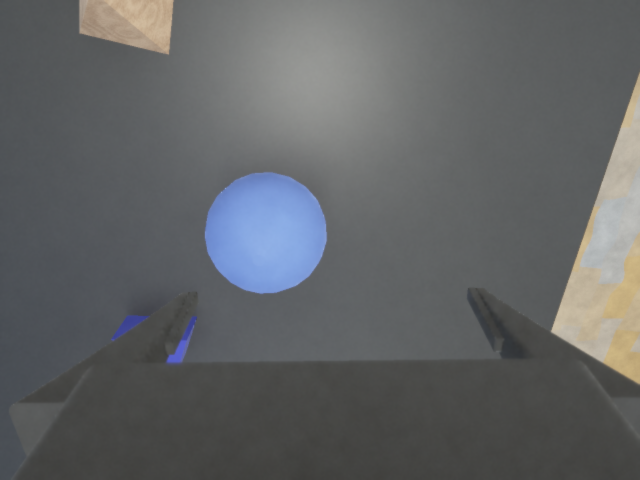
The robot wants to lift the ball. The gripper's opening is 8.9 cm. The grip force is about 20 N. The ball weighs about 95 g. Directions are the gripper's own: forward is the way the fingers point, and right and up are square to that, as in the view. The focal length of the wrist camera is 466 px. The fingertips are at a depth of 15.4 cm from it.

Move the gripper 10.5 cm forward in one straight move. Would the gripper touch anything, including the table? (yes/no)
yes

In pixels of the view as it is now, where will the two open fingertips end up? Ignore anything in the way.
(247, 193) and (413, 190)

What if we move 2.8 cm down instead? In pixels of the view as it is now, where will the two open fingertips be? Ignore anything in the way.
(208, 363) and (458, 360)

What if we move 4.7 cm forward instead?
(226, 238) and (436, 234)

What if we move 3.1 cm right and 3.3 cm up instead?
(285, 201) and (583, 195)

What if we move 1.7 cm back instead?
(183, 326) and (482, 323)
